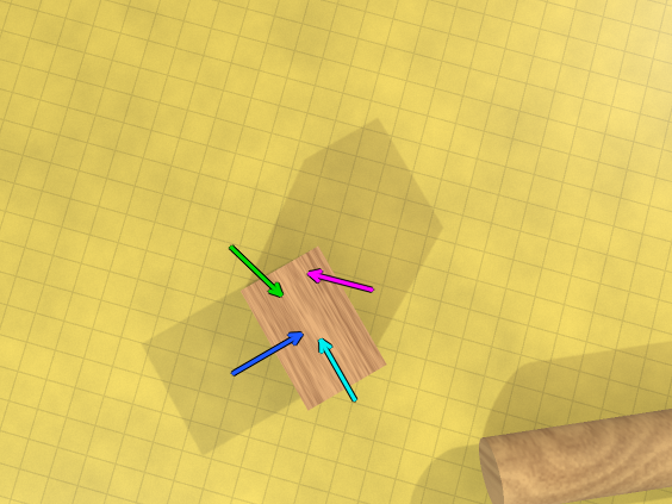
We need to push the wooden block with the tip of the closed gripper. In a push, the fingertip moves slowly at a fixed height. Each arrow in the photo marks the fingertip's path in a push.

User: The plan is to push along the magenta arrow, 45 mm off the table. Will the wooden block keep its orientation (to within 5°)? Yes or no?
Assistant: No
